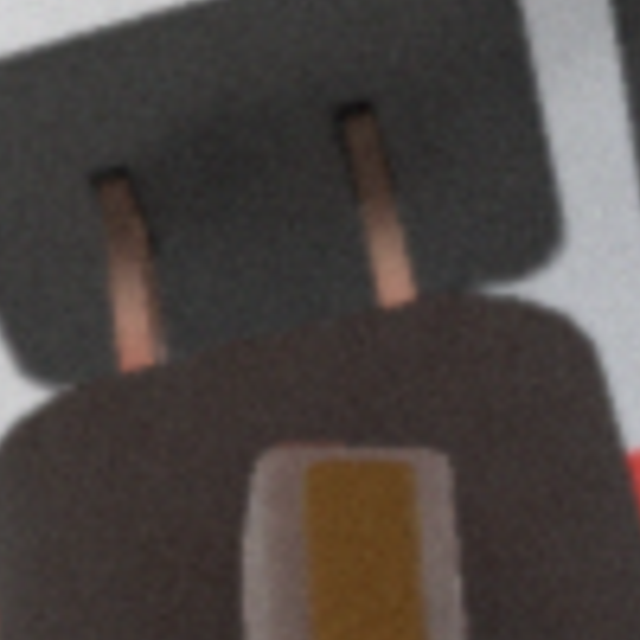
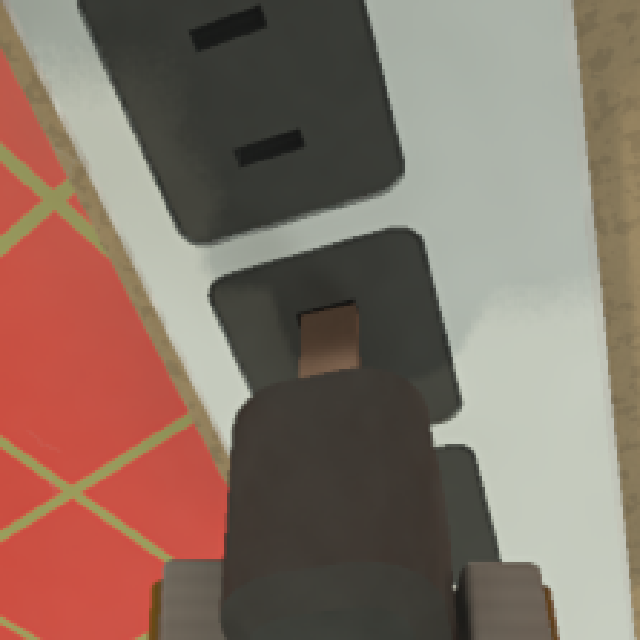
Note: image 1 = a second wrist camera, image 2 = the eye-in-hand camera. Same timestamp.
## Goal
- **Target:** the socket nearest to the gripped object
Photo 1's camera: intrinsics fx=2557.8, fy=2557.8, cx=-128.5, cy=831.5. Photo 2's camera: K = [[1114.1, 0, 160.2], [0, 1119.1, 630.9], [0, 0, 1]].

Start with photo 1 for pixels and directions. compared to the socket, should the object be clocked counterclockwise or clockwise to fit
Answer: counterclockwise
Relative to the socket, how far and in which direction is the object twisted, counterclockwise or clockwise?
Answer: It's twisted 3° clockwise.
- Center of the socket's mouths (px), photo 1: (241, 183)
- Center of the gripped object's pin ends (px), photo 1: (245, 189)
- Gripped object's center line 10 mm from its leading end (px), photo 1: (269, 329)
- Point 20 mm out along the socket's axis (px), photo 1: (272, 479)
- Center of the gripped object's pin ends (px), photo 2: (340, 355)
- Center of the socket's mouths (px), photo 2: (340, 353)
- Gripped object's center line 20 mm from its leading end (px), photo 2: (342, 475)
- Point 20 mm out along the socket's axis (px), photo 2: (345, 479)
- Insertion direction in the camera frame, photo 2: [0.07, -0.83, 0.56]
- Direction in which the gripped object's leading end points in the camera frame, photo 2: [0.08, -0.80, 0.59]
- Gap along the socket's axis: 0.5 mm
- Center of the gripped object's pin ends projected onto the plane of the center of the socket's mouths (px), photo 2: (340, 352)
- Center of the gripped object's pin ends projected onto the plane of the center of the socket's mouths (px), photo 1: (244, 182)
